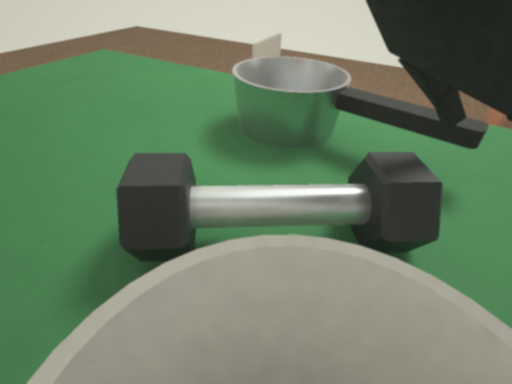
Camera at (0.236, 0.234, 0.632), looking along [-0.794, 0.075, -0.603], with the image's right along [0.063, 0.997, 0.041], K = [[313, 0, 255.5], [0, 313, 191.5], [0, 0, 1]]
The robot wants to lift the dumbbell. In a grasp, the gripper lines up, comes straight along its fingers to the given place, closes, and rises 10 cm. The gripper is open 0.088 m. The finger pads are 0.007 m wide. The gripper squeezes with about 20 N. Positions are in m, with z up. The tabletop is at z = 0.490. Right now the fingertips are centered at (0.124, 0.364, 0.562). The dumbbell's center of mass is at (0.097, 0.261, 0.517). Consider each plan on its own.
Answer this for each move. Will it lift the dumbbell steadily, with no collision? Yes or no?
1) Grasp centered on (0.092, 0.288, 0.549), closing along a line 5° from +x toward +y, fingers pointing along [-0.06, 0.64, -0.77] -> No
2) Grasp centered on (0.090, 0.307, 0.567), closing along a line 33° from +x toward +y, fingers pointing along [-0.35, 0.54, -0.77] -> No
